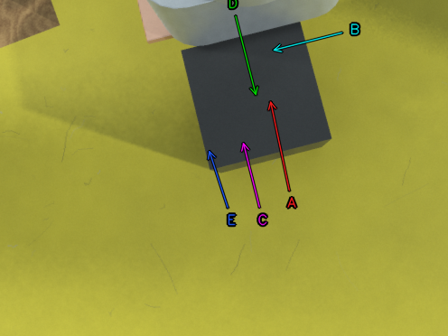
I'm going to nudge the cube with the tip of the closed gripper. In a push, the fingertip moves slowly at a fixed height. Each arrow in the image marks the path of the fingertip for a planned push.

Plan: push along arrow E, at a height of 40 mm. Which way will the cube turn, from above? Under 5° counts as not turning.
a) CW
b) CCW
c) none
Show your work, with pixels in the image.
The push goes from [227, 207] to [209, 151].
In the image, it goes mostly up.
The center of mass is at [257, 102].
The push's line passes left of the center of mass.
Pushing up, left of the center of mass, turns it clockwise.
Answer: a
